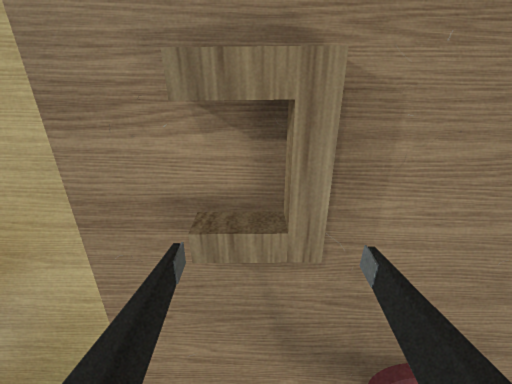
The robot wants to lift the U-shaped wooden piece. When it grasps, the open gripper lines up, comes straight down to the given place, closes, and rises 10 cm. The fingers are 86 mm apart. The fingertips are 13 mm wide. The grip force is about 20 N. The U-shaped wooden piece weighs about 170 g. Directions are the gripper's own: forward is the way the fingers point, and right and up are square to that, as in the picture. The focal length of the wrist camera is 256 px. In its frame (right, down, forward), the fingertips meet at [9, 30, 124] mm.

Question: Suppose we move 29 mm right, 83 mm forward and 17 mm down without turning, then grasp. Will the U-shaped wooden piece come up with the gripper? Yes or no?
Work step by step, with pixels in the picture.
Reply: Open fingertips: [248, 204] and [354, 206]
Their height above the table: 13 mm
Way in: clear.
The fingers overlap it by 21 mm from their tips.
Width at the pads: 27 mm
Once gripped, the pads press on it head-on.
Weight: about 170 g
Center of mass: [272, 166], 44 mm horizontally from the middle of where it's gripped
The pads can hold that.
Answer: Yes

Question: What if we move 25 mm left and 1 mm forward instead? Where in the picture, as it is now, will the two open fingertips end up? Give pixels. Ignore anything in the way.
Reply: [134, 250] and [310, 253]

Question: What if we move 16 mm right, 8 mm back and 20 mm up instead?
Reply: [213, 227] and [415, 231]

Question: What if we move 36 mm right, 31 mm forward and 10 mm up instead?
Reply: [258, 205] and [406, 208]

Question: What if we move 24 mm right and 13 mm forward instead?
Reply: [236, 238] and [397, 240]

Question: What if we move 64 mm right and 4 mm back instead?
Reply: [317, 259] and [498, 262]

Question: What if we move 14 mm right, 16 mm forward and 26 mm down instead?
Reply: [220, 271] and [366, 273]

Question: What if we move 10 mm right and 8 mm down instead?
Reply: [206, 265] and [378, 268]

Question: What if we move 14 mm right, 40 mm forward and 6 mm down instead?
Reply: [224, 220] and [358, 222]
